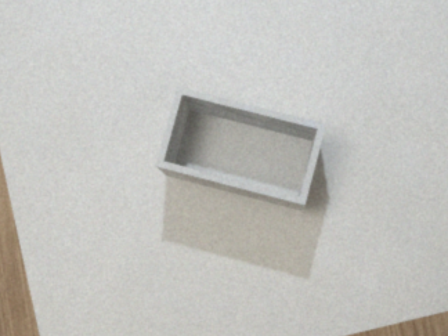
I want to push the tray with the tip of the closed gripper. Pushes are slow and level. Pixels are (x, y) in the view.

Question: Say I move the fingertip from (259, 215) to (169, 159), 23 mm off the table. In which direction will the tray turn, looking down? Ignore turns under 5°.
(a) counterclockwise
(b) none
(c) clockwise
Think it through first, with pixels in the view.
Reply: In the view, it goes mostly left.
The center of mass is at (241, 152).
The push's line passes below the center of mass.
Pushing left, below the center of mass, turns it clockwise.
Answer: c
